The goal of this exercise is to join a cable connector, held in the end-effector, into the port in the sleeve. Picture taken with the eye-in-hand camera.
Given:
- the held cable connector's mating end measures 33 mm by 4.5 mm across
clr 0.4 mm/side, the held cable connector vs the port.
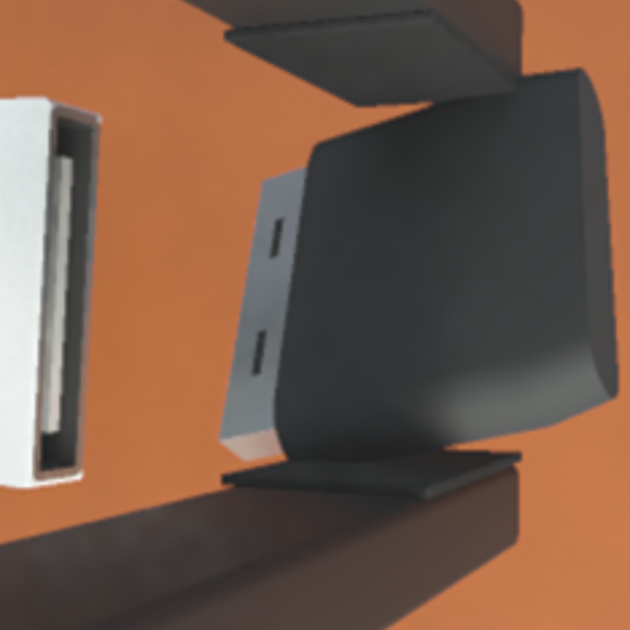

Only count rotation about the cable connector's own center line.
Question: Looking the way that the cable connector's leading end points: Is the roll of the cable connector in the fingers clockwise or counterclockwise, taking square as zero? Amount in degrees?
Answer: 31° clockwise
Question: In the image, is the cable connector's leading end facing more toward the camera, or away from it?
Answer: Away
